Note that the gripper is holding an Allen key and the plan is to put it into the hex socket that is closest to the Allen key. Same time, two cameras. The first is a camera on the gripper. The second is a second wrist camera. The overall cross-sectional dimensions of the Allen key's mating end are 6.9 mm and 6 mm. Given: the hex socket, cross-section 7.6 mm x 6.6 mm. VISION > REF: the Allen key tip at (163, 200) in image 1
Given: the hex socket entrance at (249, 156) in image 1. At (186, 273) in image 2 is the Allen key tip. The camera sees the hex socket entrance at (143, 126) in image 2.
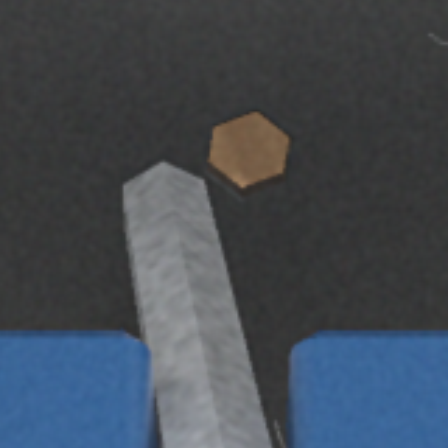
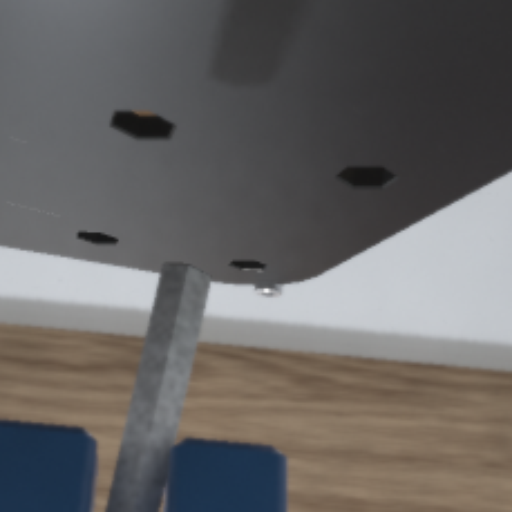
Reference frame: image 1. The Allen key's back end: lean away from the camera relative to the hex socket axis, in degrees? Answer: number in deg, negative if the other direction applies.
8

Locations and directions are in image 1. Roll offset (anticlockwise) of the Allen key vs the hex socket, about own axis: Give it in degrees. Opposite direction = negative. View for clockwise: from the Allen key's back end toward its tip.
9

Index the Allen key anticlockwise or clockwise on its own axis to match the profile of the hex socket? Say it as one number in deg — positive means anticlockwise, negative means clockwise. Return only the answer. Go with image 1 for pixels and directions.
-9

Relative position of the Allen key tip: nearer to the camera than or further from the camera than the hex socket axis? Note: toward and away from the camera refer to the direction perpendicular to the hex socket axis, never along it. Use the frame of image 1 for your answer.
nearer

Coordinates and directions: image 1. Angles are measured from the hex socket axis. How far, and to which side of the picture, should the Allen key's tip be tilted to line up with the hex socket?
9° to the right
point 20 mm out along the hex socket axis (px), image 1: (251, 247)
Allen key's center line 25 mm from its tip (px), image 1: (204, 405)
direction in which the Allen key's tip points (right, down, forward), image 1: [-0.14, -0.63, 0.76]
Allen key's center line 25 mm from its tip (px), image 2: (140, 474)
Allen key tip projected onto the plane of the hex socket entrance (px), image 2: (197, 141)
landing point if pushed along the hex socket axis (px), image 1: (171, 135)

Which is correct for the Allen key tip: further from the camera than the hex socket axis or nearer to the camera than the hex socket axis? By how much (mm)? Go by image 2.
further, 1.9 mm
